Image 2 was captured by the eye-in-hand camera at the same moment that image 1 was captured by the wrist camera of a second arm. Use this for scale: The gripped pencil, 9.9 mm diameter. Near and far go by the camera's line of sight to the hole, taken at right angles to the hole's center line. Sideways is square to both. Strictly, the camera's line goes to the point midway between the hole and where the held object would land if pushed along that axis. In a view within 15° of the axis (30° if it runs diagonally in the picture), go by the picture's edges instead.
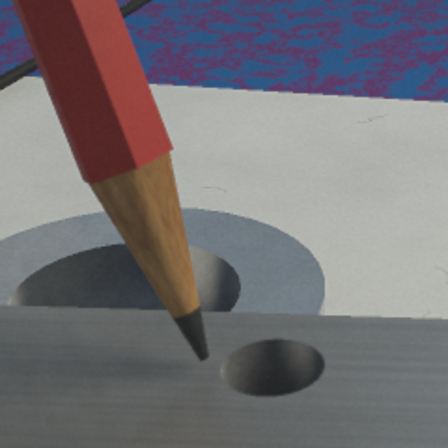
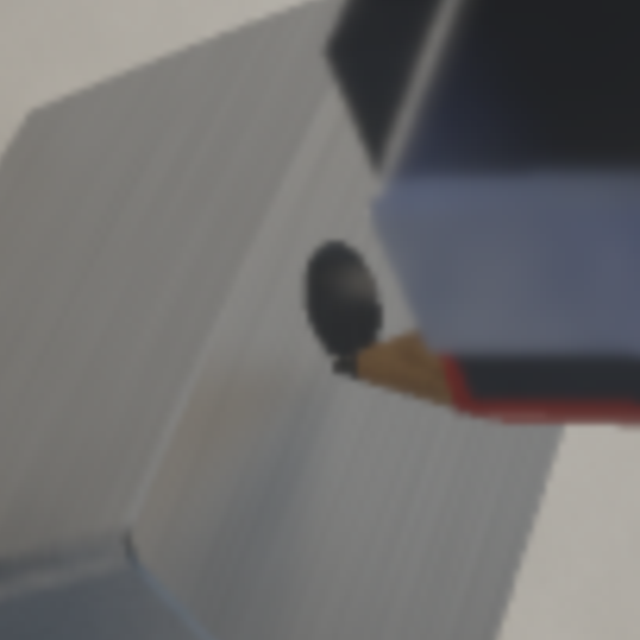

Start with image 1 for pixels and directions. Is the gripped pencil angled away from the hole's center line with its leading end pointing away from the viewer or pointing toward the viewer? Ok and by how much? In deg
Toward, 14°
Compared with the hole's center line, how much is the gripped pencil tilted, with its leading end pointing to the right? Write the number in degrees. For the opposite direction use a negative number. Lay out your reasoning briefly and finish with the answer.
Leading end at [204, 358]
30 mm back along its center line: [96, 83]
If it were straight, that would be at [194, 80]
The difference has a component of 103.3 px to the left
At about 10.59 px/mm, that's 103.3 / 10.59 = 9.8 mm
Its back end leans asin(9.8 / 30) = 19° that way, so its leading end points to the right
Final answer: 19
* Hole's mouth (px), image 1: [273, 366]
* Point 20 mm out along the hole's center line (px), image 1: [269, 186]
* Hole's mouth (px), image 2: [343, 303]
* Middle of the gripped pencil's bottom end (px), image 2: [336, 367]
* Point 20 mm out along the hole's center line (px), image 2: [551, 248]
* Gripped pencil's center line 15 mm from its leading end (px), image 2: [443, 362]
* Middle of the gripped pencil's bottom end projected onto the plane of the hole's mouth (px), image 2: [323, 370]
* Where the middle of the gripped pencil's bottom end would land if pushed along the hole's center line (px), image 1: [204, 369]
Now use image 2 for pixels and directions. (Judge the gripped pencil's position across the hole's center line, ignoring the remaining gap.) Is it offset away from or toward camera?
Toward
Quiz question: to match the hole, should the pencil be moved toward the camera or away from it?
Away from it
